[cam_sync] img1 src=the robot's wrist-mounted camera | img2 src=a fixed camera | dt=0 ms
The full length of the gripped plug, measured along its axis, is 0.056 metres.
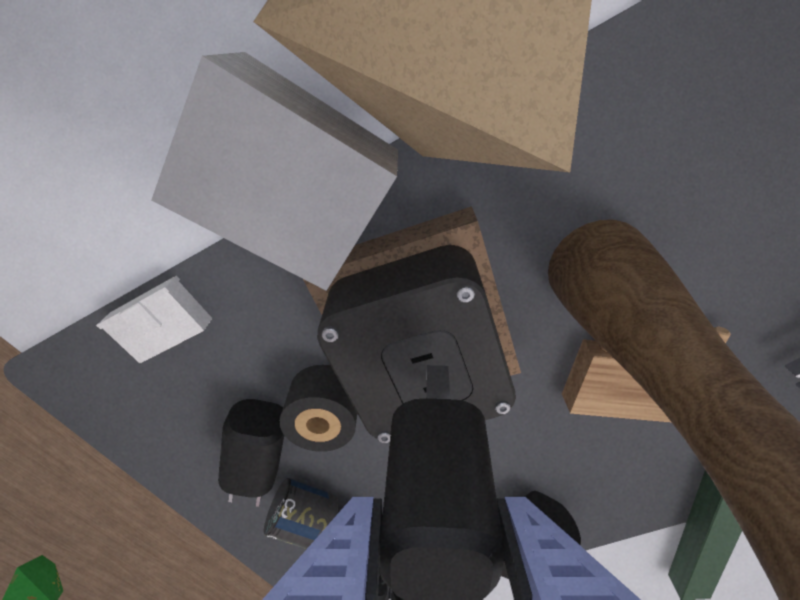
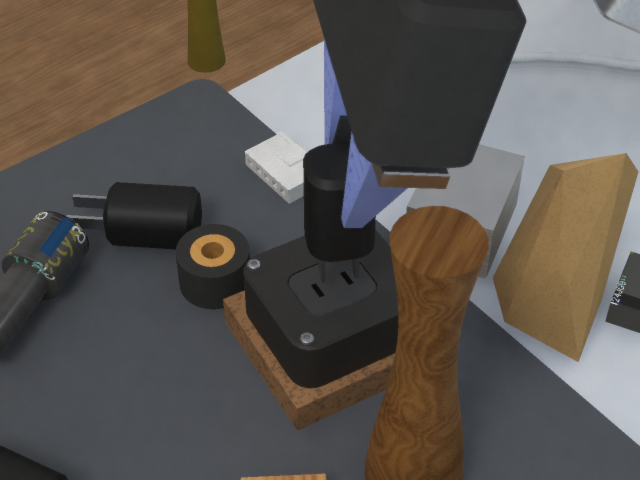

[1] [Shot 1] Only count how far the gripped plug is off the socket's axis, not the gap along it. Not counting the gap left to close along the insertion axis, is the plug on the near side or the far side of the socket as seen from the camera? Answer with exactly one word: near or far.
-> near
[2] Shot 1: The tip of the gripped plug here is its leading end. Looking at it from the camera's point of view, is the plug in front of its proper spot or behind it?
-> front
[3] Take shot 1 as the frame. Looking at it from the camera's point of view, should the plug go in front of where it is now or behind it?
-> behind
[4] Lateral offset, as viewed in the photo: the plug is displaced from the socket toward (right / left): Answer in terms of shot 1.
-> Right
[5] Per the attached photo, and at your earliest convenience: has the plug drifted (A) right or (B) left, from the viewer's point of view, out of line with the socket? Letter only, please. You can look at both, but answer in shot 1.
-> A
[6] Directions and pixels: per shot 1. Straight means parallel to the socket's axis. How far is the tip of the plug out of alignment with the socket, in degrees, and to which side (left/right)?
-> 3 degrees, right
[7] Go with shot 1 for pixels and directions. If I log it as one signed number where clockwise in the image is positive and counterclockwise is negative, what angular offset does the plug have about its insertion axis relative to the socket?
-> 19°
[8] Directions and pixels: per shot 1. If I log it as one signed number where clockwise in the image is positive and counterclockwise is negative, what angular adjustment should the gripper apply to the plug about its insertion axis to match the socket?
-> -19°
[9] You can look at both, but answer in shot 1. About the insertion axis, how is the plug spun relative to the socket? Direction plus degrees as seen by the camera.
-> CW 19°
